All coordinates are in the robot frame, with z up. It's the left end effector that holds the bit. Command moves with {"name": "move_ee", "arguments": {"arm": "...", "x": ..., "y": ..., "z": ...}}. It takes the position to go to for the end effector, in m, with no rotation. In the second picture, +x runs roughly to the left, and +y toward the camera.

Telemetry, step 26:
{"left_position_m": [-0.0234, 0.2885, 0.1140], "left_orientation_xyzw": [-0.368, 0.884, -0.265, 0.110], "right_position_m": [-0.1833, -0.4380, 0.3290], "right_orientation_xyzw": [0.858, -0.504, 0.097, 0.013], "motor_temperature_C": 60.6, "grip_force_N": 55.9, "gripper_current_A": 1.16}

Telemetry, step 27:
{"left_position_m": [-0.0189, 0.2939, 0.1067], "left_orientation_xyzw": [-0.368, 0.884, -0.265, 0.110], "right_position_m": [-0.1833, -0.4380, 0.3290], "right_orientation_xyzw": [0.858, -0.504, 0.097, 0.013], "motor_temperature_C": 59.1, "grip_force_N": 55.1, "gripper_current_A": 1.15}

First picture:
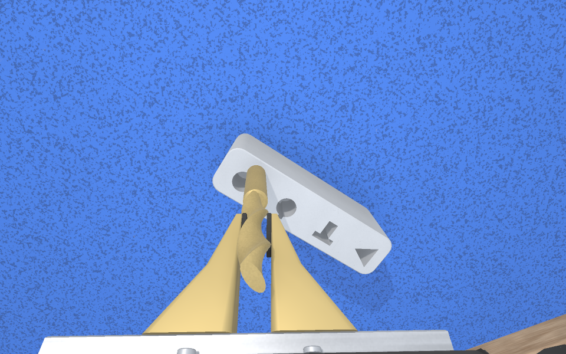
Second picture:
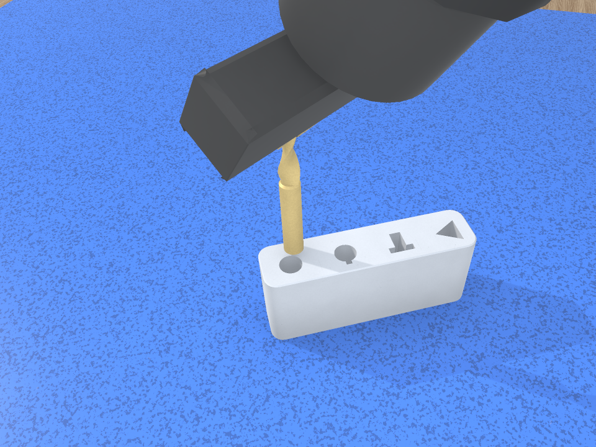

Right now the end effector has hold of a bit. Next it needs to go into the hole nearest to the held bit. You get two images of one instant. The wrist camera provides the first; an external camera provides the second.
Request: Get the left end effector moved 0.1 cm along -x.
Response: {"name": "move_ee", "arguments": {"arm": "left", "x": -0.0199, "y": 0.2939, "z": 0.1067}}

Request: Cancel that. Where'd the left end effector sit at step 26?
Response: [-0.0234, 0.2885, 0.1140]

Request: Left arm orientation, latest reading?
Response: [-0.368, 0.884, -0.265, 0.110]
